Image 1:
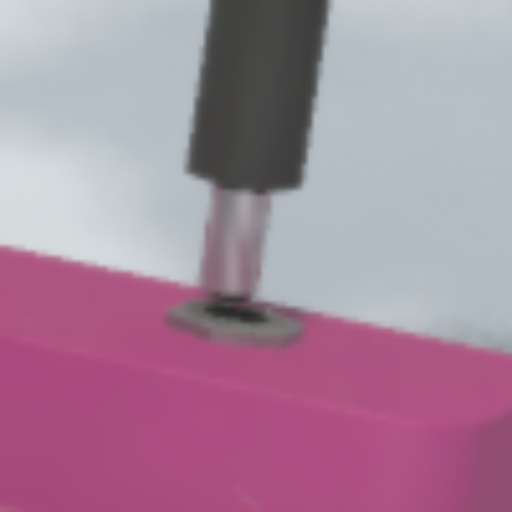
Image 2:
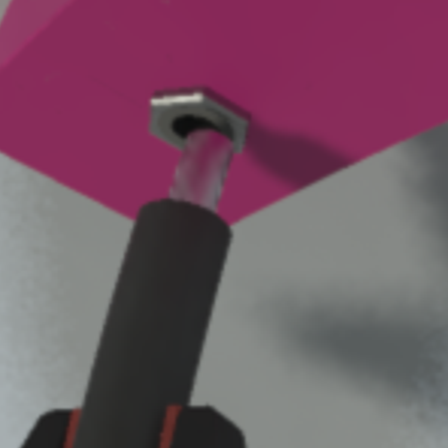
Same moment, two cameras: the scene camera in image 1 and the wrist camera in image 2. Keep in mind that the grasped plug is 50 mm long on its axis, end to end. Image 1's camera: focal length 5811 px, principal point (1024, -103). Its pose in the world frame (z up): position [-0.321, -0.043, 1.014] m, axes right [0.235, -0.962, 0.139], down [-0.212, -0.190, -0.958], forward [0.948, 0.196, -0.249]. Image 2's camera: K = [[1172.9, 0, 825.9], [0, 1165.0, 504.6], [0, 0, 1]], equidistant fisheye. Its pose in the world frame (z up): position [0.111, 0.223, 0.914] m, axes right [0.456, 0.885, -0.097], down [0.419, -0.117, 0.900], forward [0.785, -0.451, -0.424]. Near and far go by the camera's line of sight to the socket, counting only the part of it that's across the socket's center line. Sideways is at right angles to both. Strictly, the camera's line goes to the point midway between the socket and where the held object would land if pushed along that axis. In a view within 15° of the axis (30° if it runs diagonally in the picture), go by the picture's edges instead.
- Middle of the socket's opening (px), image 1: (237, 315)
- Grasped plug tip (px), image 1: (226, 296)
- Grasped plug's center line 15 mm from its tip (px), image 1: (250, 133)
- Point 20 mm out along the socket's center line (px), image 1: (272, 96)
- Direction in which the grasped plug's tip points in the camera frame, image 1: [-0.16, 0.98, 0.12]
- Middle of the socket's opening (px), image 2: (196, 129)
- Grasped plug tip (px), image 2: (212, 138)
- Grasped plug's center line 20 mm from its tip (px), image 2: (162, 303)
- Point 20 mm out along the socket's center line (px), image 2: (147, 294)
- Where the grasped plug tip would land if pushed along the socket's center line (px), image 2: (215, 130)
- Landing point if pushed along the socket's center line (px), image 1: (224, 309)
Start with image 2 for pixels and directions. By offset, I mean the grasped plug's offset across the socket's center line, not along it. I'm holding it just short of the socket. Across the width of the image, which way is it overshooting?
To the right.
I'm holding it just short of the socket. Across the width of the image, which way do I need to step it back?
To the left.
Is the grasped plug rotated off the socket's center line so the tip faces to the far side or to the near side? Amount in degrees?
1 degree to the far side
